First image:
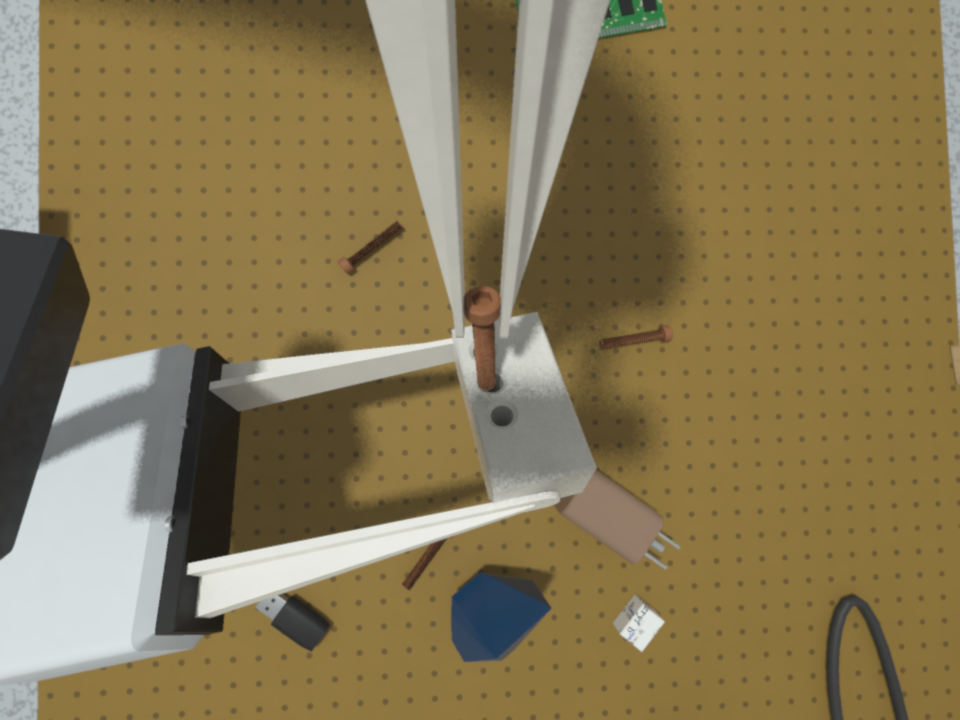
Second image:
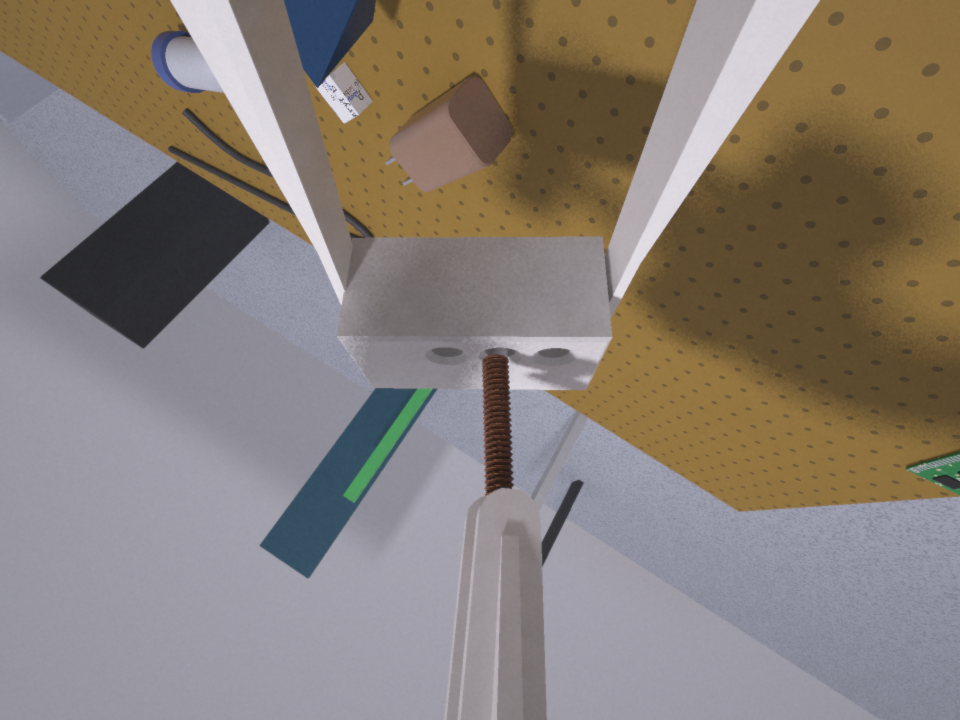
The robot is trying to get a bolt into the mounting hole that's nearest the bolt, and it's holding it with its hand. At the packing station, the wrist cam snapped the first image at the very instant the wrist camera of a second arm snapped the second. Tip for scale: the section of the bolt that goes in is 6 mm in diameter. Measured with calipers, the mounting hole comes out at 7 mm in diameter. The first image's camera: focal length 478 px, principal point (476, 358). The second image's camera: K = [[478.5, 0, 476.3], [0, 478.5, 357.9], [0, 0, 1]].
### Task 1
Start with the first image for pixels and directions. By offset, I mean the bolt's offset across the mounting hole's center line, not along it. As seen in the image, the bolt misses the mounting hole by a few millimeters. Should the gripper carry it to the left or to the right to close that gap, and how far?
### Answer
To the right, 1.8 mm
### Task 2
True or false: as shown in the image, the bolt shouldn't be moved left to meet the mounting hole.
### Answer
True
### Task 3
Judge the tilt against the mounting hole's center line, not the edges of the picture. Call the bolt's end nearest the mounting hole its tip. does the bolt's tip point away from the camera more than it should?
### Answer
no
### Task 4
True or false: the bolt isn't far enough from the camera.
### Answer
True
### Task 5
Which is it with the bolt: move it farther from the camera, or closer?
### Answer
Move it farther from the camera, 1.6 mm.
